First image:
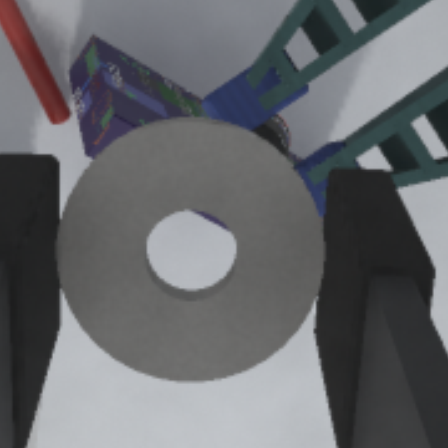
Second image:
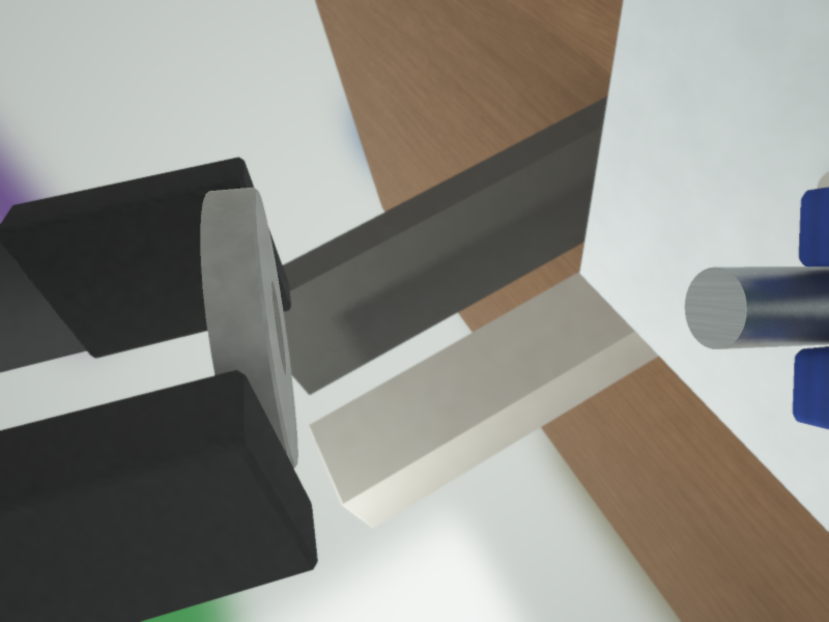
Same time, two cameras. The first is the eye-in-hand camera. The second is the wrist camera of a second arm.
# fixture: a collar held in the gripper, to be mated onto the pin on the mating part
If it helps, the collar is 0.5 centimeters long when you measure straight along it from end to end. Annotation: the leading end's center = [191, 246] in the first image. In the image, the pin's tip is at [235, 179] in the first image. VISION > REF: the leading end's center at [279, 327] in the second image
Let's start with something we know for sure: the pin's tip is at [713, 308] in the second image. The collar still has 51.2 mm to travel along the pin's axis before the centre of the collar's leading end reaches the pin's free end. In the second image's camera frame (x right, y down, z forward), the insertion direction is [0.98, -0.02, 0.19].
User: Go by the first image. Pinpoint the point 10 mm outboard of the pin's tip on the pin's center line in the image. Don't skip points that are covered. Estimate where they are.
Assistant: [231, 185]
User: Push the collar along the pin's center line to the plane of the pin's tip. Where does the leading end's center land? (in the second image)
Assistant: [691, 316]
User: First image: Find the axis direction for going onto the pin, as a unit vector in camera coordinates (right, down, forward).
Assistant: [0.03, -0.18, 0.98]
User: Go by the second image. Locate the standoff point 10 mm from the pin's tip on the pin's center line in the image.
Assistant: [638, 310]
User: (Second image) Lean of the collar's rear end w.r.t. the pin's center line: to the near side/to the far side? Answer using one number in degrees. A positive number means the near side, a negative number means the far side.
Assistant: 0.7
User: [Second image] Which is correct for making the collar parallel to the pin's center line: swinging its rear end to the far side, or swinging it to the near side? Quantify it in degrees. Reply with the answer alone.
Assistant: 0.7° to the far side
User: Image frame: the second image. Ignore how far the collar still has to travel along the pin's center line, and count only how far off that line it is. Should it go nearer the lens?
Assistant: Yes
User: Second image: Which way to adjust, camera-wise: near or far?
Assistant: Near.
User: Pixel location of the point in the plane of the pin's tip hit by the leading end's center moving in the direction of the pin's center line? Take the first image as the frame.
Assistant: [220, 198]
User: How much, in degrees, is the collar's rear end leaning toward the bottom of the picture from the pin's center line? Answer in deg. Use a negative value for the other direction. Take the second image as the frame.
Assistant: 6.6
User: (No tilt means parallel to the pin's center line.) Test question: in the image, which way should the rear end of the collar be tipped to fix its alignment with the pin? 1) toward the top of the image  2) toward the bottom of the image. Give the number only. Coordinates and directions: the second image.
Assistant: 1
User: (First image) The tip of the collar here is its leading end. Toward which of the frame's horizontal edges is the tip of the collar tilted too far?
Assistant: Toward the top edge
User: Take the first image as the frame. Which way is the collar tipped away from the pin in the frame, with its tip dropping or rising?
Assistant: rising
